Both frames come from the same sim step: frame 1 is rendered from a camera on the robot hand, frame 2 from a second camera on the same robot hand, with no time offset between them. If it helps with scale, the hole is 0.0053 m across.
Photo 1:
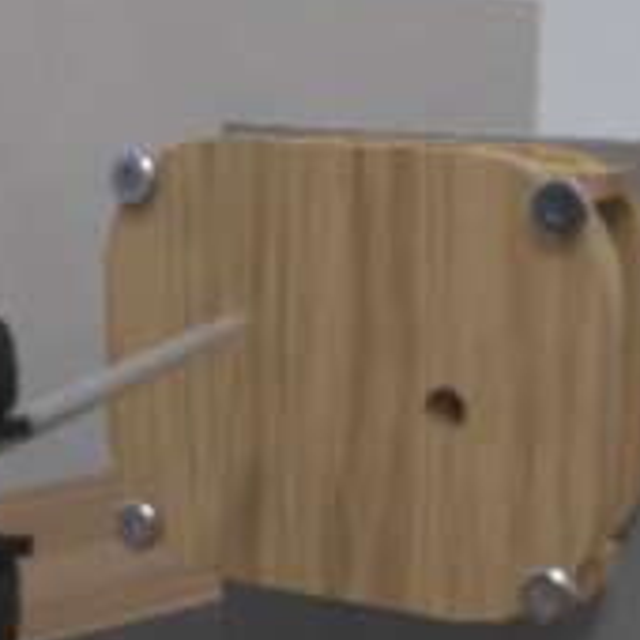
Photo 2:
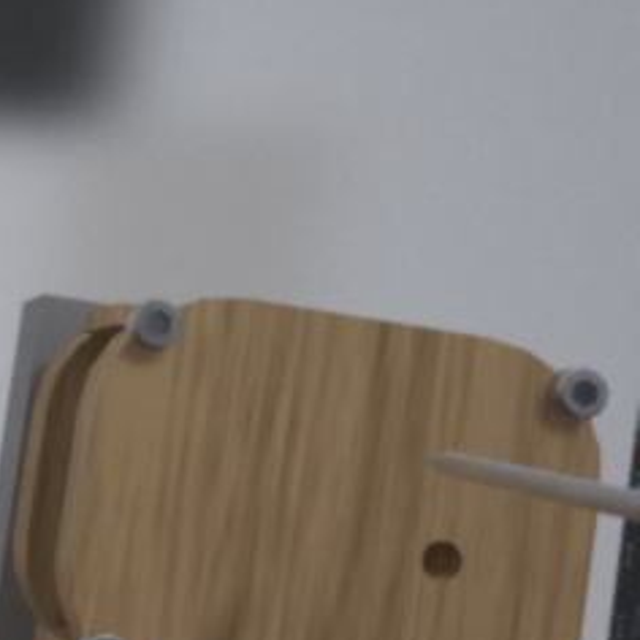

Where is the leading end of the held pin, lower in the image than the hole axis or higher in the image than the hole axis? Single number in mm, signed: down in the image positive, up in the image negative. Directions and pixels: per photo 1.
-17
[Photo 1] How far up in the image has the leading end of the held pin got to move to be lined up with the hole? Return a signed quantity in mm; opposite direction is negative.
-17
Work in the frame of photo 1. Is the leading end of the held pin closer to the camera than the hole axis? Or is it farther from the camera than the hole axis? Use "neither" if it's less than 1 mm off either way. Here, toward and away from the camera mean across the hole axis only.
Farther
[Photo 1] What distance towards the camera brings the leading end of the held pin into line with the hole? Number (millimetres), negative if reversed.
+9
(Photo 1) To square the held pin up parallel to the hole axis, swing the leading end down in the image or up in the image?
Down
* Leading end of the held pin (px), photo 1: (252, 317)
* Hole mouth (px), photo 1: (444, 410)
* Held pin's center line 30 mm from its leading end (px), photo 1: (55, 410)
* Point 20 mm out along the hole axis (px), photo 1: (359, 454)
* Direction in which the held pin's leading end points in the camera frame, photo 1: [0.31, -0.23, 0.92]
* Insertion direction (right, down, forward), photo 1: [0.33, -0.12, 0.94]
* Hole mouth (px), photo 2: (441, 560)
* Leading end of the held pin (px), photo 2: (421, 458)
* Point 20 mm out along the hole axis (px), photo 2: (584, 591)
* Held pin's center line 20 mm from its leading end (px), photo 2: (584, 493)
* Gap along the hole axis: 15 mm
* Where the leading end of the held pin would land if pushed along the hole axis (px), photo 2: (335, 452)
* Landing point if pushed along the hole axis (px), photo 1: (326, 298)
